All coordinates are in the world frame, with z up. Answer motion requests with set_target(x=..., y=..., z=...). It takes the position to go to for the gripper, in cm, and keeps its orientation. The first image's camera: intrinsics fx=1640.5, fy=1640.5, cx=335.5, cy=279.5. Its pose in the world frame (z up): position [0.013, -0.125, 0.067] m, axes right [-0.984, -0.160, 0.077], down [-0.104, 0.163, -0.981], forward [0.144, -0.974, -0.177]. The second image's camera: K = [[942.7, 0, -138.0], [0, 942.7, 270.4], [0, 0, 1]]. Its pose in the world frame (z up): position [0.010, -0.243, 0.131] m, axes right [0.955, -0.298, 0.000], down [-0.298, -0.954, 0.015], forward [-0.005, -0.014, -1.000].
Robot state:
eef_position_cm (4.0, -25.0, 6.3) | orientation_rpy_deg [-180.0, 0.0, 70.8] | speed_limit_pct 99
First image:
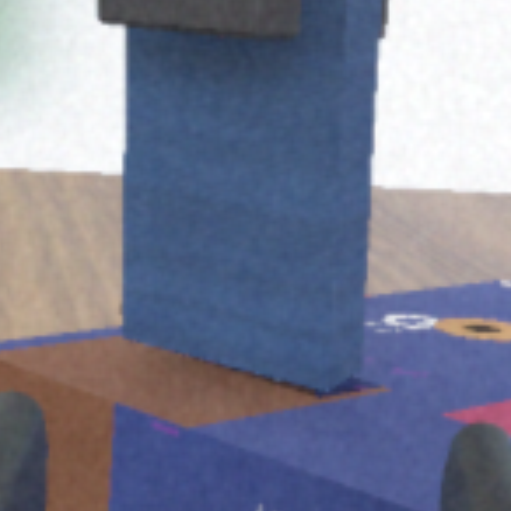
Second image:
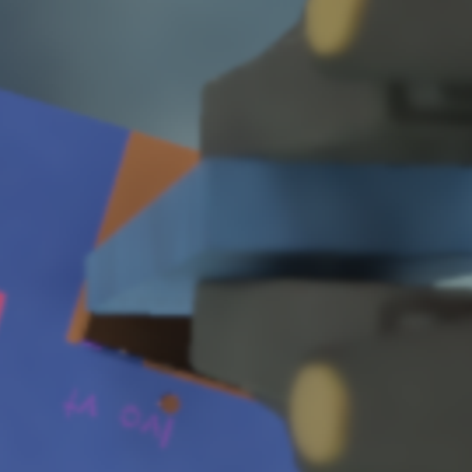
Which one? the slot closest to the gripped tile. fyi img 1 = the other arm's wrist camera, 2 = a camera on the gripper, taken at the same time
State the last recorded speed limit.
99%
